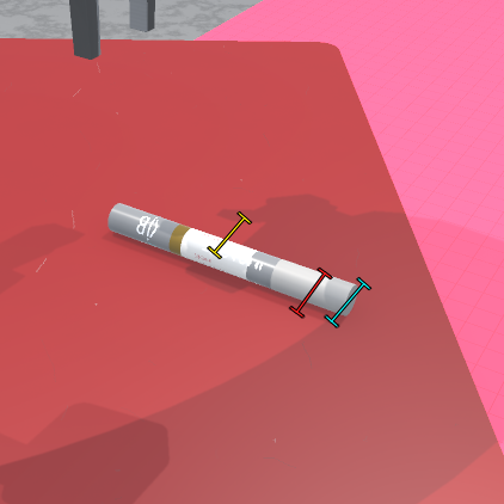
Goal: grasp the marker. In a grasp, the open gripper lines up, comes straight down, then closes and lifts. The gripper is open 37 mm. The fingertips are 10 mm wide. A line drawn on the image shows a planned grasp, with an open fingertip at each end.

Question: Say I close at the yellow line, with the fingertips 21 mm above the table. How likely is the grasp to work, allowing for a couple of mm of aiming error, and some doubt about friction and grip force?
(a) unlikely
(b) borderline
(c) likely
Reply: a
